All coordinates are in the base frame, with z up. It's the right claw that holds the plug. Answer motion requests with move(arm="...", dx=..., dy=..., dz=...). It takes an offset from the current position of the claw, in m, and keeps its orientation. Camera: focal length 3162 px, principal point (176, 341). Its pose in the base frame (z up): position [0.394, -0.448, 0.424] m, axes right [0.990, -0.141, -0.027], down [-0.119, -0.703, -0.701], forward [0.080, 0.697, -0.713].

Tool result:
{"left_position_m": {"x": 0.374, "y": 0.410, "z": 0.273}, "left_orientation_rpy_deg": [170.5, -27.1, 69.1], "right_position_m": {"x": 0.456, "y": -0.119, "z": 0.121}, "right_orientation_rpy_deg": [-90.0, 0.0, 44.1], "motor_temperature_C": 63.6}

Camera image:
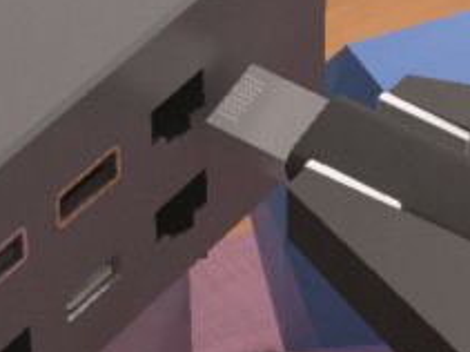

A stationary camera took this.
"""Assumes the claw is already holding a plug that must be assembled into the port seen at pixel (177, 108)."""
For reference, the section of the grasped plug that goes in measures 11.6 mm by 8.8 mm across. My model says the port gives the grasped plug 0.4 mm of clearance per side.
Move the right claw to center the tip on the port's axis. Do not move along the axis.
move(arm="right", dx=-0.007, dy=-0.006, dz=0.005)

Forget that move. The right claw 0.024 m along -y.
move(arm="right", dx=0.000, dy=-0.024, dz=0.000)
